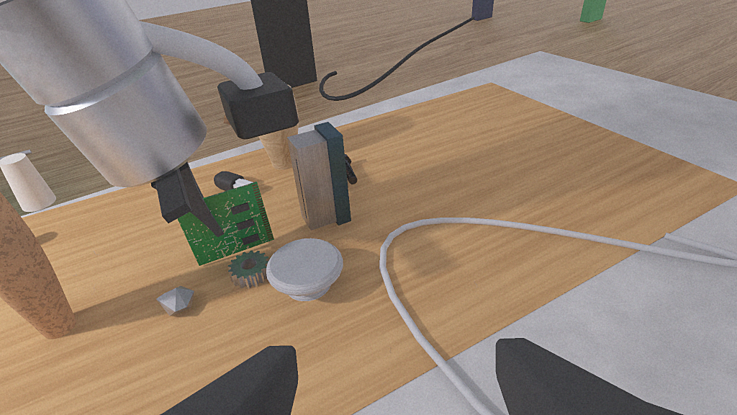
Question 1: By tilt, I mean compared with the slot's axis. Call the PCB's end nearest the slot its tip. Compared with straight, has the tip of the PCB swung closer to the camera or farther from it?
closer
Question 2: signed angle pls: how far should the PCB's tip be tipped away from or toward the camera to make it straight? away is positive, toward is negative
+3°
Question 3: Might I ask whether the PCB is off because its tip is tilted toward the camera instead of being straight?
Yes
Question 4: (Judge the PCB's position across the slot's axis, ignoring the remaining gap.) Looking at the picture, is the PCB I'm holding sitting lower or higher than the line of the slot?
lower
